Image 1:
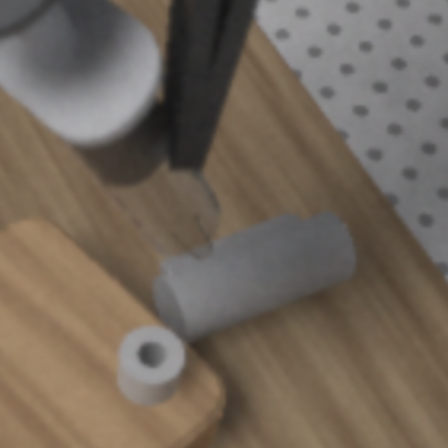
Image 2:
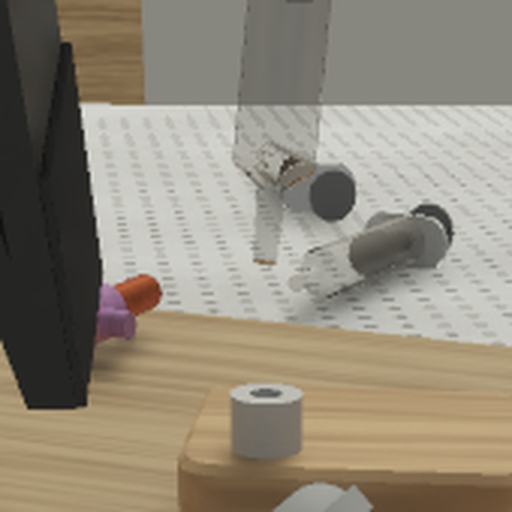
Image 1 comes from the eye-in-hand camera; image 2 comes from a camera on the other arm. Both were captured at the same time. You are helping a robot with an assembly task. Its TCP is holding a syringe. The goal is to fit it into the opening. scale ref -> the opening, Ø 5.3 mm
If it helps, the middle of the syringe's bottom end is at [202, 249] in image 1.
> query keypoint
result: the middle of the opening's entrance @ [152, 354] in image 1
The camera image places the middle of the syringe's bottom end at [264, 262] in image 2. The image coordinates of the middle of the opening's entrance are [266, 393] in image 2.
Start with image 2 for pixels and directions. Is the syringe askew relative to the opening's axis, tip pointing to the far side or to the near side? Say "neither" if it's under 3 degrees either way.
near side
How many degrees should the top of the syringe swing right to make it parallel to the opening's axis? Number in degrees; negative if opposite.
-6
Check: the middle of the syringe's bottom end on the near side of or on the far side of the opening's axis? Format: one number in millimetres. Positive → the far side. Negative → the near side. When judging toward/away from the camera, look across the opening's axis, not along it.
-10
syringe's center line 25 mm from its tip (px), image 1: [159, 188]
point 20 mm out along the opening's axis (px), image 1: [161, 293]
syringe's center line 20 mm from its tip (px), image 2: [278, 121]
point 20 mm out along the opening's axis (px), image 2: [265, 262]
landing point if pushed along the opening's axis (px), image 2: [265, 411]
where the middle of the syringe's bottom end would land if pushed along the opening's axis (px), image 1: [187, 320]
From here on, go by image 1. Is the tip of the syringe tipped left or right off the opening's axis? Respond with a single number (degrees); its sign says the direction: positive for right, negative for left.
18
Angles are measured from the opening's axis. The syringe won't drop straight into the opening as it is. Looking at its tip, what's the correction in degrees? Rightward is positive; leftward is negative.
-18°
